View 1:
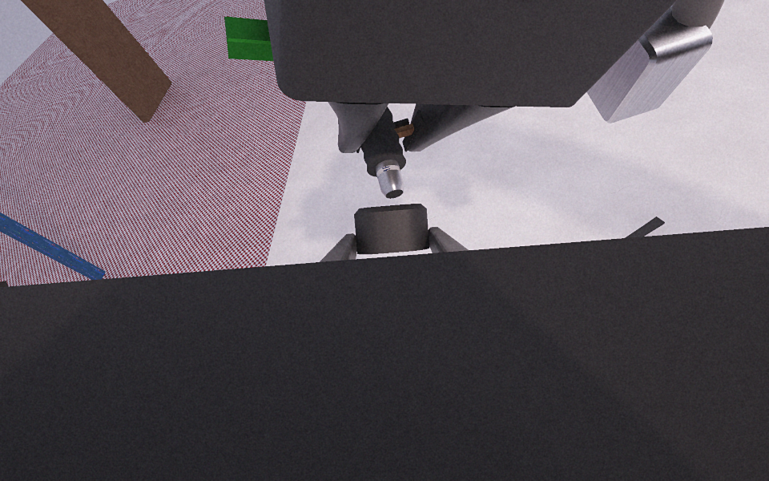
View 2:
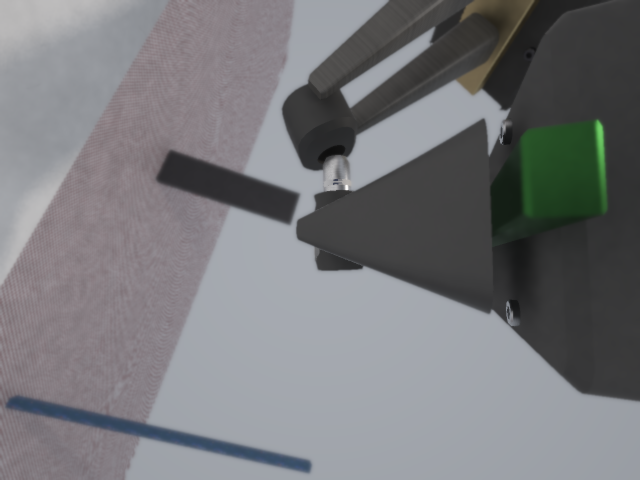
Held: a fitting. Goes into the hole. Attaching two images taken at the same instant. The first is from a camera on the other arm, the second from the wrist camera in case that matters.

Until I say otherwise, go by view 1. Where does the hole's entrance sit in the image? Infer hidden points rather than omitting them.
(382, 206)
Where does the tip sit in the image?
(394, 194)
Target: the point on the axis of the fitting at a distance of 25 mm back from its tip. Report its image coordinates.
(378, 136)
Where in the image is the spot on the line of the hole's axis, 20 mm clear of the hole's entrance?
(378, 150)
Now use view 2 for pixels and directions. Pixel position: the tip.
(336, 158)
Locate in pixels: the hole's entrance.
(331, 154)
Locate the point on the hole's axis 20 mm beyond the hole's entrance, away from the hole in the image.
(356, 207)
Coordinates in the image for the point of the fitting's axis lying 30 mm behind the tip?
(339, 254)
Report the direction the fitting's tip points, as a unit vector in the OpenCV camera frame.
[-0.03, -1.00, 0.05]
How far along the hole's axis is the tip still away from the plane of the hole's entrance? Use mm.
4.2 mm
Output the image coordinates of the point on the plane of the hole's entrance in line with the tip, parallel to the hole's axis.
(331, 147)
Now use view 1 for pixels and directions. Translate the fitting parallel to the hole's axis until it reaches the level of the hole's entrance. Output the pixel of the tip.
(395, 205)
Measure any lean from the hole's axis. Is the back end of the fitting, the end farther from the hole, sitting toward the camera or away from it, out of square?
Away from it
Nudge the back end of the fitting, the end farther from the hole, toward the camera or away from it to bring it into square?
Toward the camera
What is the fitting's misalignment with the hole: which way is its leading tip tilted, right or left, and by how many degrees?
Right, 10 degrees
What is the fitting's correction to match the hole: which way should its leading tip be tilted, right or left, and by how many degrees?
Left, 10 degrees
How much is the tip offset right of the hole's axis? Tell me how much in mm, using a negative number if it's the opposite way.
4.6
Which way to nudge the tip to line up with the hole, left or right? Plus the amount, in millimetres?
left, 4.6 mm
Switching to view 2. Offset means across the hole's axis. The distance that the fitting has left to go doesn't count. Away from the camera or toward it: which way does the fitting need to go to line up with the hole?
away
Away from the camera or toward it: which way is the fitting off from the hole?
toward
